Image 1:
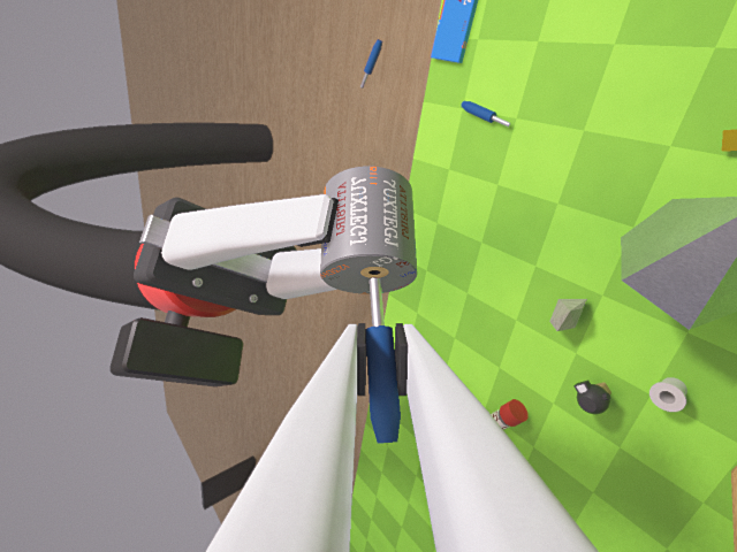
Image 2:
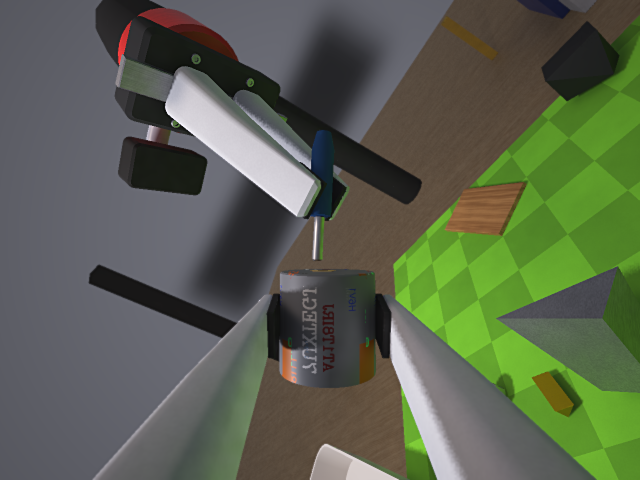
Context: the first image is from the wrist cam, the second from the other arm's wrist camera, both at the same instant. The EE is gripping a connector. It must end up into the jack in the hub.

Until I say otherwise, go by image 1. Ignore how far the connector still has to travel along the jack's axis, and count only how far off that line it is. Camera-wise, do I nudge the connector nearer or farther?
farther
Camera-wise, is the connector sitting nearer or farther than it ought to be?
nearer
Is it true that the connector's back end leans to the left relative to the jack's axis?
no
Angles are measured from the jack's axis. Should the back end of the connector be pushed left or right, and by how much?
Left, 4°
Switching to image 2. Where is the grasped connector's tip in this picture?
(317, 260)
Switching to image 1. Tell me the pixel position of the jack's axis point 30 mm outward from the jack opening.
(375, 356)
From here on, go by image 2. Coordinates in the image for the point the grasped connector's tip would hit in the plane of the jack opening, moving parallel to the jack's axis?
(317, 270)
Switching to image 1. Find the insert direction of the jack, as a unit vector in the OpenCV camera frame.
[0.00, -0.91, 0.41]
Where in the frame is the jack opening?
(374, 272)
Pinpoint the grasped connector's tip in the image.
(374, 278)
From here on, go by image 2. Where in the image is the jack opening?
(322, 270)
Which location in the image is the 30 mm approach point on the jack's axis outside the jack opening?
(322, 194)
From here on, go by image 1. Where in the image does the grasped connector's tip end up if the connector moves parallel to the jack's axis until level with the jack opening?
(374, 268)
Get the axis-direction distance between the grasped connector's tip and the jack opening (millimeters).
3.7
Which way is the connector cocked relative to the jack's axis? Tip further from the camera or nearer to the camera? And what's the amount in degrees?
1° nearer
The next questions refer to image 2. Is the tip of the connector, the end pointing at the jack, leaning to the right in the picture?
No
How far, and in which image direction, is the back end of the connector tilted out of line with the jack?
3° to the right
